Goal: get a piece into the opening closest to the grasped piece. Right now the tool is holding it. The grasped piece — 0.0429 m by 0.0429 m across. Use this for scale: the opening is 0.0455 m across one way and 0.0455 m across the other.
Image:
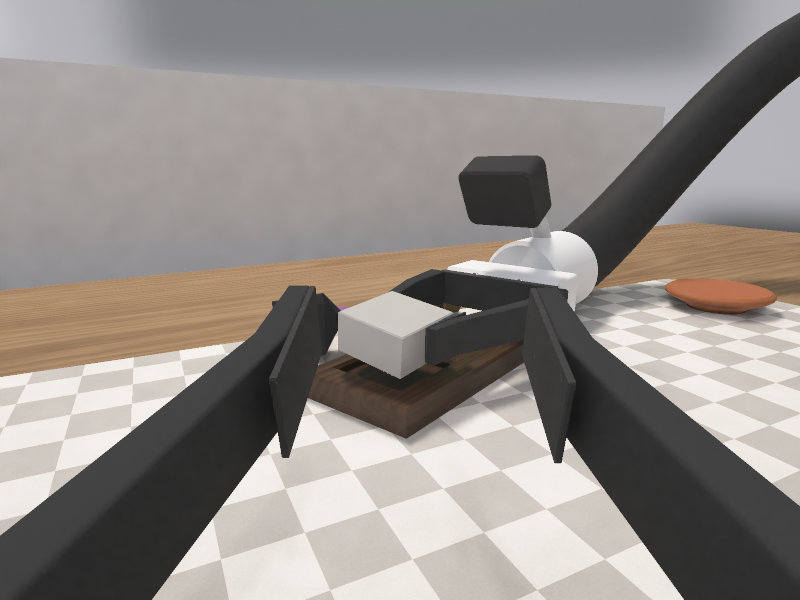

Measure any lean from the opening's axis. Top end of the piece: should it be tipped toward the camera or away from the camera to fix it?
away
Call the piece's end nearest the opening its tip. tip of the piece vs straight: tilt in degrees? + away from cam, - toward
+8°
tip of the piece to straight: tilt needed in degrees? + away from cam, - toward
-8°
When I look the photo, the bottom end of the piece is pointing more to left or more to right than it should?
left
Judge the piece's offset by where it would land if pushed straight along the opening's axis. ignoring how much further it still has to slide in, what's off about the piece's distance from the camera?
it's too close
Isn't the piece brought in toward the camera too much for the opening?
Yes
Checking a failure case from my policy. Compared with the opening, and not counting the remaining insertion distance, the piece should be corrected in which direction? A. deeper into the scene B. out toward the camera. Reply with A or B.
A
